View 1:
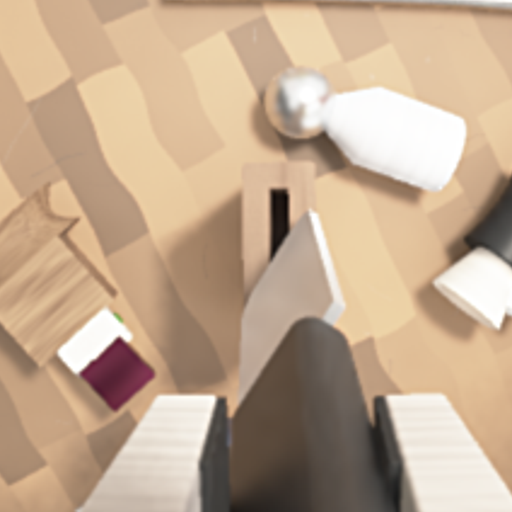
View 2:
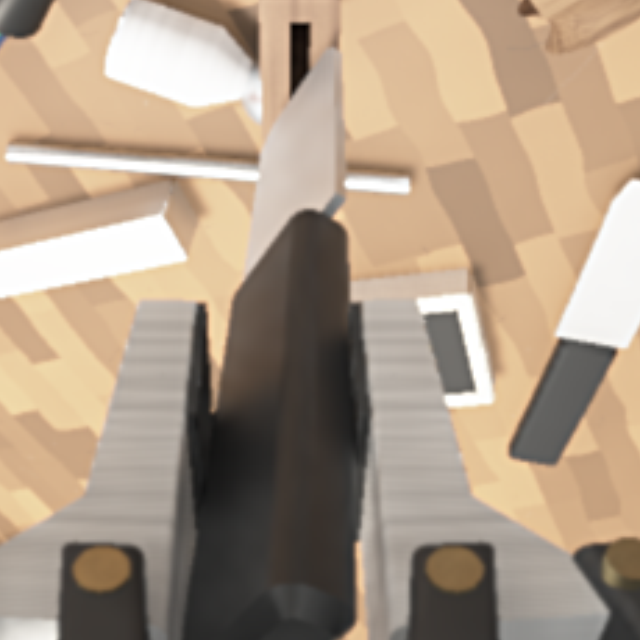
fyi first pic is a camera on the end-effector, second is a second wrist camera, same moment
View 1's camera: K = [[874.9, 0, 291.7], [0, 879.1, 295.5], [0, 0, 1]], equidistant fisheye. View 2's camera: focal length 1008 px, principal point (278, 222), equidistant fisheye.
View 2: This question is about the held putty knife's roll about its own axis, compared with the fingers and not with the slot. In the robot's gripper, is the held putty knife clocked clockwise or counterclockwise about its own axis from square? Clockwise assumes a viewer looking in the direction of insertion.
Clockwise

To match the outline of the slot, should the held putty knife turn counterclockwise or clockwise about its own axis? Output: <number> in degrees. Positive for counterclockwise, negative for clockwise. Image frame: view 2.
33

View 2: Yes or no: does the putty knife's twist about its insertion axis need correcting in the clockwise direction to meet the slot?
No

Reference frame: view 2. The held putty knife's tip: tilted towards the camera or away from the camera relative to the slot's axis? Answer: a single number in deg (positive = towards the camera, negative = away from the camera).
-12

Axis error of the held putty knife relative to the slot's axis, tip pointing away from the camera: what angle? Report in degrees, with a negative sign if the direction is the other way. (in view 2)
12
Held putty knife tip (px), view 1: (278, 255)
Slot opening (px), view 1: (279, 254)
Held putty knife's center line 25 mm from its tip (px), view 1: (281, 289)
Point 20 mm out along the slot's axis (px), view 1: (279, 258)
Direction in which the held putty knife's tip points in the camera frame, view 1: [-0.04, -0.30, 0.95]
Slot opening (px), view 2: (299, 83)
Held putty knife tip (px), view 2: (301, 87)
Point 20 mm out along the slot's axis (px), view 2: (299, 142)
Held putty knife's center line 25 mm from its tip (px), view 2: (298, 138)
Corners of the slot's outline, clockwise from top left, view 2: (288, 22), (311, 22), (309, 139), (289, 139)
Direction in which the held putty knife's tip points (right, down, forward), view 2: [0.05, -0.48, 0.88]
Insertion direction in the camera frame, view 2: [0.02, -0.66, 0.75]
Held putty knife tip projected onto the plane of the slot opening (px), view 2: (301, 82)
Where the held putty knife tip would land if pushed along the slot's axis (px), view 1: (278, 255)

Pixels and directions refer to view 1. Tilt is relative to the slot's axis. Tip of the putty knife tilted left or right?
Left

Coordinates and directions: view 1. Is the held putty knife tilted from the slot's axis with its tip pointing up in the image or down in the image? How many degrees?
12 degrees up

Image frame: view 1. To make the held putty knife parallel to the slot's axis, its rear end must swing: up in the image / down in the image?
Up
